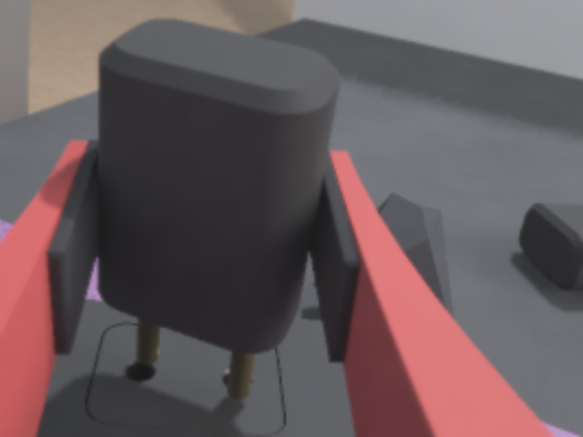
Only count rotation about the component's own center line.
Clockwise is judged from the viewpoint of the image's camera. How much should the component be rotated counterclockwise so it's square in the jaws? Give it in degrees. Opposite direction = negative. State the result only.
22

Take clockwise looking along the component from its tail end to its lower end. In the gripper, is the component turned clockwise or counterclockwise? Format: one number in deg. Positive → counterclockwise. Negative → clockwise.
-22

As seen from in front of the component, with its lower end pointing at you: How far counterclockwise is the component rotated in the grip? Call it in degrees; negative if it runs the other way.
22
